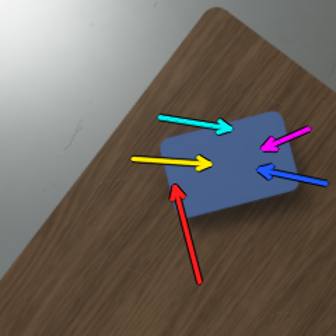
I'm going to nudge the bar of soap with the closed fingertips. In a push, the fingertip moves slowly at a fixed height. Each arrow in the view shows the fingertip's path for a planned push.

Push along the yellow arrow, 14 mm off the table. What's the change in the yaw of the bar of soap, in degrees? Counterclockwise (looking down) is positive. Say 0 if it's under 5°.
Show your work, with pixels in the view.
The push goes from [133, 158] to [209, 164].
In the view, it goes mostly right.
The center of mass is at [227, 164].
The push's line passes through the center of mass.
Pushing right, through the center of mass, slides it with almost no turn.
Answer: 0
